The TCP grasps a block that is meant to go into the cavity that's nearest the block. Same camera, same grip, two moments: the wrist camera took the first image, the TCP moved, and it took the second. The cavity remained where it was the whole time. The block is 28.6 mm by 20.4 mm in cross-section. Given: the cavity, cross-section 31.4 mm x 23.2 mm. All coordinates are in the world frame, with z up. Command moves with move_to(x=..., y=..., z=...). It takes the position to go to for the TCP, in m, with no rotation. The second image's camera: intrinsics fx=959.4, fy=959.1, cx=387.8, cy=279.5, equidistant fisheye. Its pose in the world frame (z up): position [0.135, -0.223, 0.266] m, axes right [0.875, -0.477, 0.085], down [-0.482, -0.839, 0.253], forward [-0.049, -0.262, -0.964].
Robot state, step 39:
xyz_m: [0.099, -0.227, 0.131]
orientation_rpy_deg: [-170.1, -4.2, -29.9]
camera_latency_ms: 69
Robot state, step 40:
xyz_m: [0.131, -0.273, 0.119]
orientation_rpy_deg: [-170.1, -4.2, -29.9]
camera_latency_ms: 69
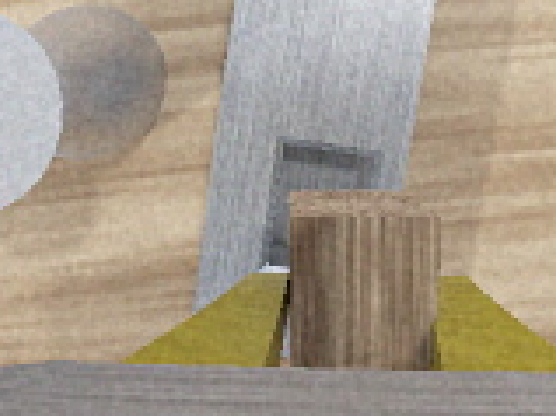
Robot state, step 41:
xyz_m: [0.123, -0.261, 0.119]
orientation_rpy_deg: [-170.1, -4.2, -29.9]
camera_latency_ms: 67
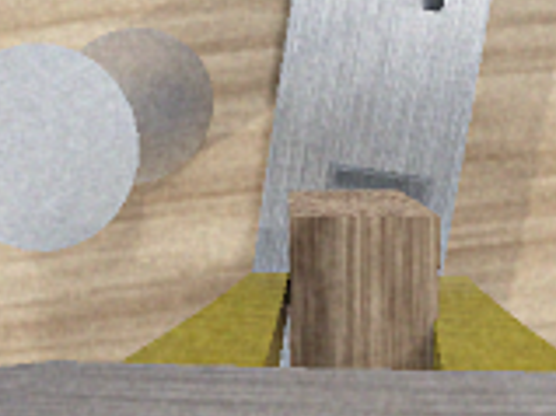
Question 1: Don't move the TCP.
move_to(x=0.123, y=-0.261, z=0.119)
